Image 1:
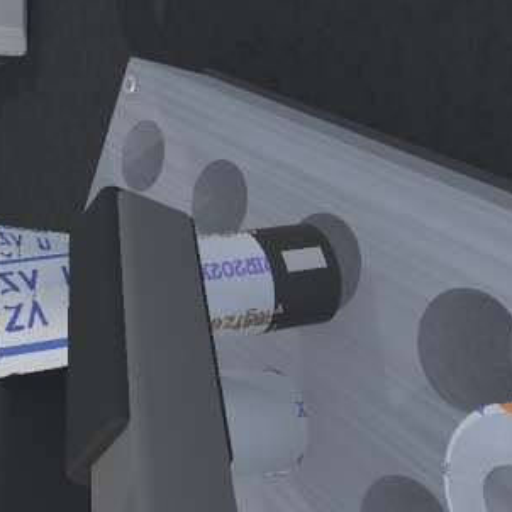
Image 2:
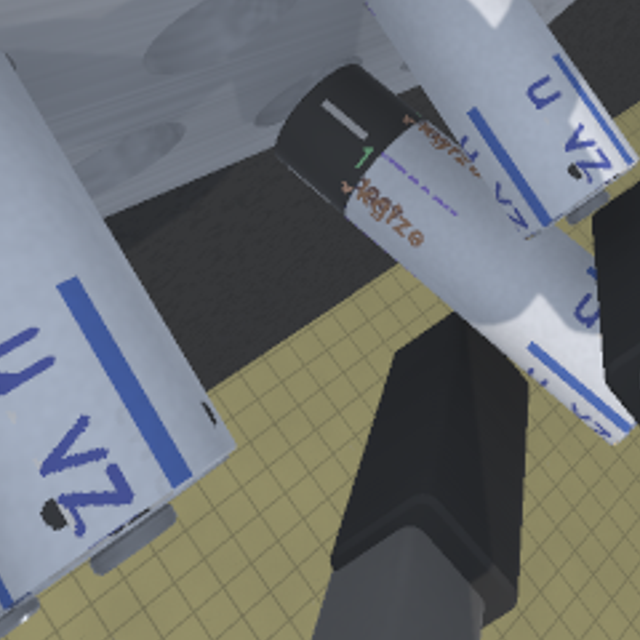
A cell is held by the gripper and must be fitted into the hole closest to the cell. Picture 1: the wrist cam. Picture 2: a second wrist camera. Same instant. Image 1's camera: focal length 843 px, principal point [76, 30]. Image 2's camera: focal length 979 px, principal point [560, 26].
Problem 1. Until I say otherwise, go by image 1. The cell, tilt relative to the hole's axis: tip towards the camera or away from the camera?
towards
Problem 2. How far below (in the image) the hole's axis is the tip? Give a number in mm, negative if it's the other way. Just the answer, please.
1.6
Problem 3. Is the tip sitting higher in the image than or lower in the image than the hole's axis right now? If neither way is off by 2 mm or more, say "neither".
neither
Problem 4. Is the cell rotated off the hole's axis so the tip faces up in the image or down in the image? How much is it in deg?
12 degrees up
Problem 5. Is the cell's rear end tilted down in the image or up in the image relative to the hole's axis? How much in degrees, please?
12 degrees down
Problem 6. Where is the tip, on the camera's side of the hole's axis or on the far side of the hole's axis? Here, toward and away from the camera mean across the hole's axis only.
camera's side
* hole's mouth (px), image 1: [321, 262]
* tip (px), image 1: [313, 272]
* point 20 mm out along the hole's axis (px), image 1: [221, 249]
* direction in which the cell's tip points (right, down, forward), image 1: [0.94, -0.02, 0.34]
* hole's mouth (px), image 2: [309, 92]
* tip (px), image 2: [317, 109]
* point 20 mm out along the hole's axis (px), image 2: [399, 231]
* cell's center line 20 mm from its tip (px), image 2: [445, 216]
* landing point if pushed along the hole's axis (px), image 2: [305, 90]
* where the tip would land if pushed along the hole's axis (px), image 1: [326, 273]
